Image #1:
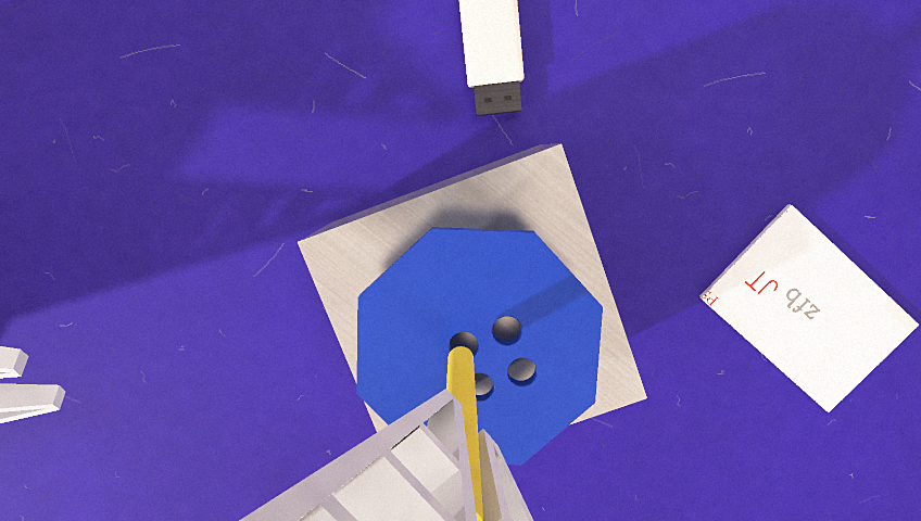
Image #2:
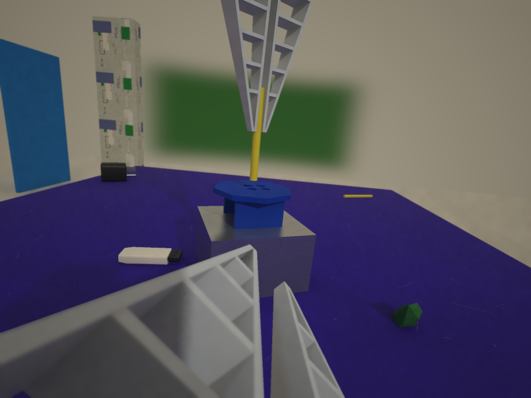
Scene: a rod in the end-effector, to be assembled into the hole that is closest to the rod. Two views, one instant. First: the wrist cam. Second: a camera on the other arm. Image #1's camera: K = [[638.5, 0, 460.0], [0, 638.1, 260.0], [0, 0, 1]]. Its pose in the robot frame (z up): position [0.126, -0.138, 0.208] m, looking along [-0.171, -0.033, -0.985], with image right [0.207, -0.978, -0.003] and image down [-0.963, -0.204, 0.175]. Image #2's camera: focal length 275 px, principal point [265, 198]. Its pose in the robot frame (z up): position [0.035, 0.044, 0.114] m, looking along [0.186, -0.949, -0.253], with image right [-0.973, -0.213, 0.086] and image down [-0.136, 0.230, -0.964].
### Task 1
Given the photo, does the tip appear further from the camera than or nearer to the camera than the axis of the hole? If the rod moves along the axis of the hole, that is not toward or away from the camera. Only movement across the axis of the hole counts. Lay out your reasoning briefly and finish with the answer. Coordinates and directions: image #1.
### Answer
Image #1: tip at [460, 358], hole at [463, 346]
Image #2: tip at [253, 180], hole at [251, 188]
Let g be the gap along the axis, d the offset away from image #1's camera, and s the offset to the right in image #1
s ≈ -0.7 mm
In image #1 it looks 2.6 mm out along the axis: 0.3 g + 0.95 d + 0.01 s = 2.6
In image #2 it looks 6.4 mm out along the axis: 0.98 g - 0.01 d + 0.22 s = 6.4
Solving: g = 6.7 mm, d = 0.6 mm
Answer: further
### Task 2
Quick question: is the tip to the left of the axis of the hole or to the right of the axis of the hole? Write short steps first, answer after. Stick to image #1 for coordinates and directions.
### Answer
Tip at [460, 358], hole at [463, 346]
Gap along the axis ≈ 6.7 mm
Pushed straight in, it lands at [460, 348]
Its miss has a component of 3.1 px to the left
Scale that way ≈ 4.41 px/mm
Offset = 3.1 / 4.41 = 0.7 mm
Answer: left
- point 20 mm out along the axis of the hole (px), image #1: [464, 377]
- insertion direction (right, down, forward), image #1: [0.00, -0.17, 0.98]
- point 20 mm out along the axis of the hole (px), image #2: [254, 161]
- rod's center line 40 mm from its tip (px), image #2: [257, 122]
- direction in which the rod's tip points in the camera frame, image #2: [-0.08, 0.96, 0.25]
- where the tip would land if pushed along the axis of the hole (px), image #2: [252, 189]
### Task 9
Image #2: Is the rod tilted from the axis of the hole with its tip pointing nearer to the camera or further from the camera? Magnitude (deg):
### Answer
0°
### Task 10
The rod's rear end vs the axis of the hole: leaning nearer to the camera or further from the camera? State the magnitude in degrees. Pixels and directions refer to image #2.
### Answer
0°
